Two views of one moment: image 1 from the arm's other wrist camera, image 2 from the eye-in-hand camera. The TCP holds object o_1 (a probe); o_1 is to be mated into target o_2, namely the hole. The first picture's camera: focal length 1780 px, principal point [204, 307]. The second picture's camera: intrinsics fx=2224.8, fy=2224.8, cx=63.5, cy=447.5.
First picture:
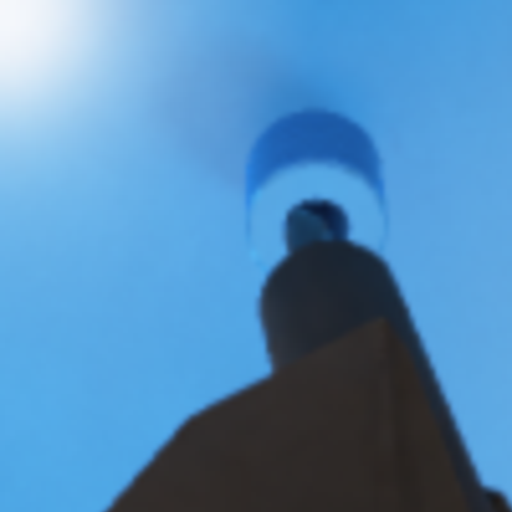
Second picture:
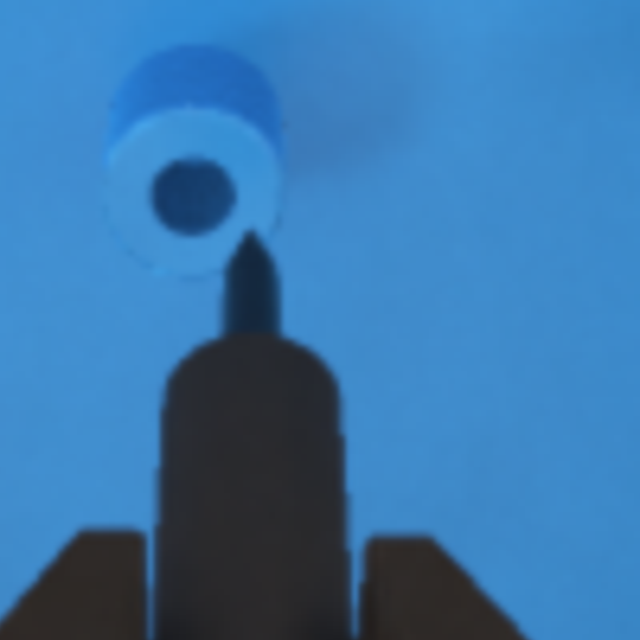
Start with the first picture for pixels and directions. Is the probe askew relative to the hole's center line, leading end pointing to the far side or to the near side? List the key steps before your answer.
If it were straight, the probe would be seen about 24° from end-on
It's seen about 22° from end-on
Its back end leans 24 - 22 = 2° to the near side, so its leading end points to the far side
Final answer: Far side
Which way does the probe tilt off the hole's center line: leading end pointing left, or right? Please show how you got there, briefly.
Leading end at [298, 211]
20 mm back along its center line: [333, 316]
If it were straight, that would be at [303, 332]
The difference has a component of 30.7 px right
At about 14.82 px/mm, that's 30.7 / 14.82 = 2.1 mm
Its back end leans asin(2.1 / 20) = 6° that way, so its leading end points left
Final answer: Left
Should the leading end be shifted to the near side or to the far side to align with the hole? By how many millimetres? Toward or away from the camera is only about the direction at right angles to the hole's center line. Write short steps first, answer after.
The first picture: leading end at [298, 211], hole at [316, 228]
The second picture: leading end at [251, 231], hole at [192, 196]
Let g be the gap along the axis, d the offset away from the first picture's camera, and s the offset to the right in the first picture
s ≈ -1.3 mm
In the first picture it looks -1.4 mm out along the axis: 0.42 g + 0.91 d + 0.01 s = -1.4
In the second picture it looks 2.0 mm out along the axis: 0.41 g - 0.43 d + 0.81 s = 2.0
Solving: g = 3.9 mm, d = -3.3 mm
Final answer: Far side, 3.3 mm
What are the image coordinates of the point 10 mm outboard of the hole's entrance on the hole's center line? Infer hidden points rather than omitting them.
[319, 284]
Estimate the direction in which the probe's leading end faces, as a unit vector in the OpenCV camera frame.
[-0.07, -0.40, 0.91]
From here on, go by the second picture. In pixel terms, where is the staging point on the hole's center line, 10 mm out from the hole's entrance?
[190, 266]
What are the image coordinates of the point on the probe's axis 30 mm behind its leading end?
[251, 546]
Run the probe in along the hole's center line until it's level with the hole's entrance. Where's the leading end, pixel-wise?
[250, 204]
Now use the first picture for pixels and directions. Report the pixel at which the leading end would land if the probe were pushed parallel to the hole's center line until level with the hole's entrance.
[298, 190]
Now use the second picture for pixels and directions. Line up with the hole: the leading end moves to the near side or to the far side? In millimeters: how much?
Near side, 0.5 mm
